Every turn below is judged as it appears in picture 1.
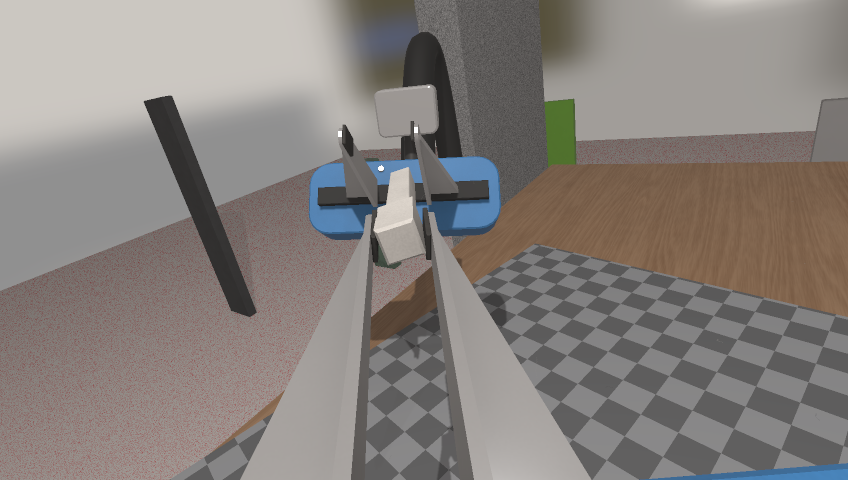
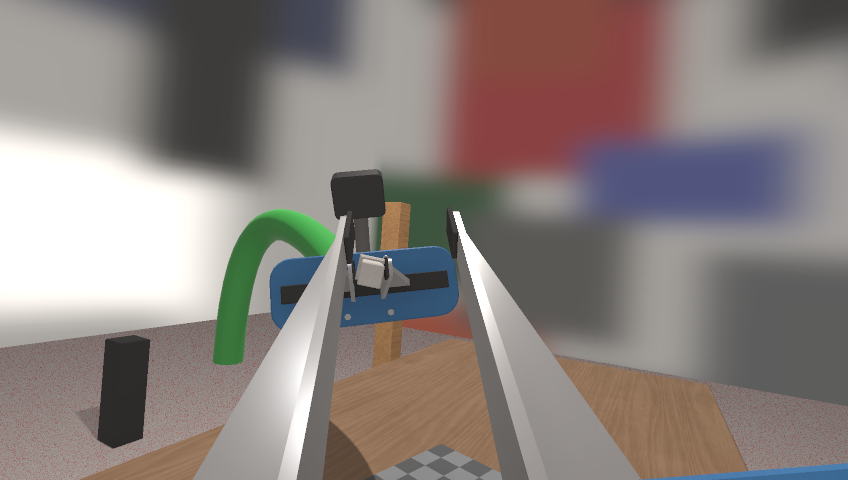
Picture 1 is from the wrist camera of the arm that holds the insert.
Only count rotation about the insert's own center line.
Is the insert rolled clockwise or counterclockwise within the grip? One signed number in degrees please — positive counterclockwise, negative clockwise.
17
